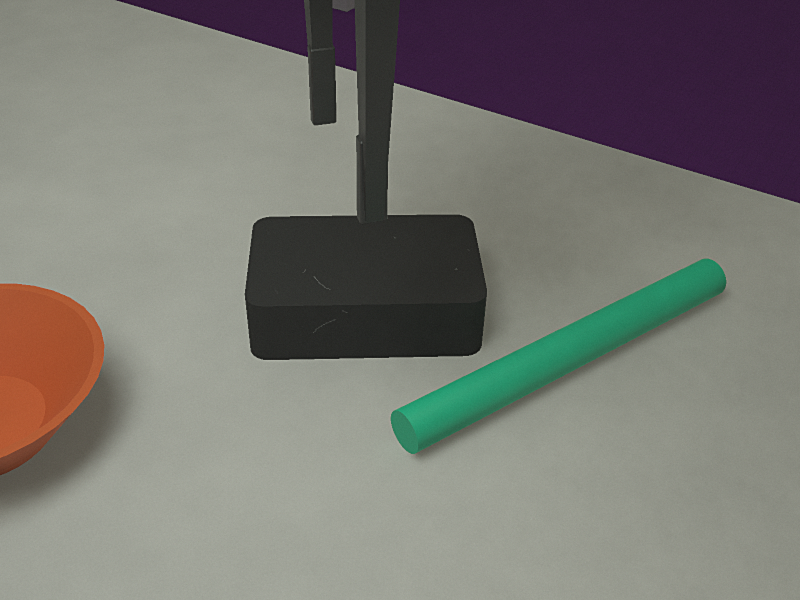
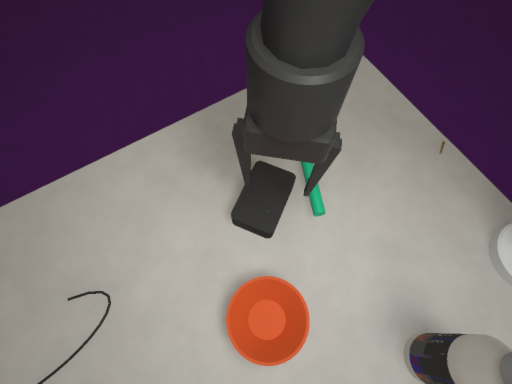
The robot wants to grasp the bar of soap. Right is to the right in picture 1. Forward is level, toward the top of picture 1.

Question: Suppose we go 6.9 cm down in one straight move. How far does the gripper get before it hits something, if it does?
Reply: About 5.3 cm
